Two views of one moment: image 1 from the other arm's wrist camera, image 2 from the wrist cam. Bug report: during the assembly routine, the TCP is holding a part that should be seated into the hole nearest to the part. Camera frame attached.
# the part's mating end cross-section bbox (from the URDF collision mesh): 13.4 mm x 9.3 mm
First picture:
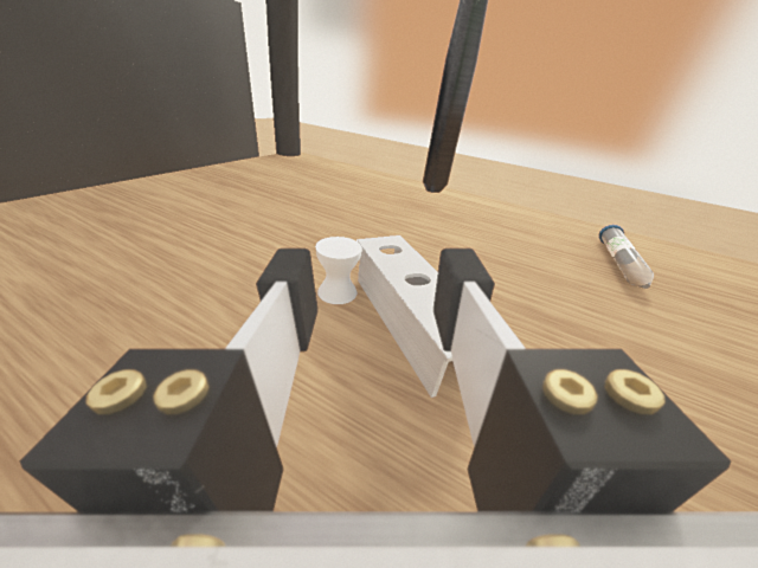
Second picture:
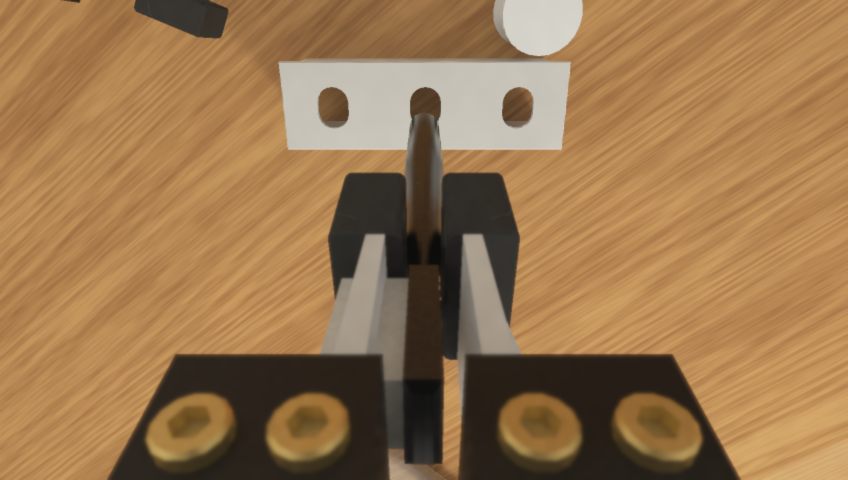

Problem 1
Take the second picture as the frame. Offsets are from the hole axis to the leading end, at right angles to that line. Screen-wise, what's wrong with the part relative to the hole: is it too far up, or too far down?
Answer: It's too far up on the screen.
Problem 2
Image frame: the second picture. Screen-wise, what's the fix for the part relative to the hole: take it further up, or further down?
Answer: Take it further down on the screen.
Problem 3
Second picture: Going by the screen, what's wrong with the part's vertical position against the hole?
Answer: It's high
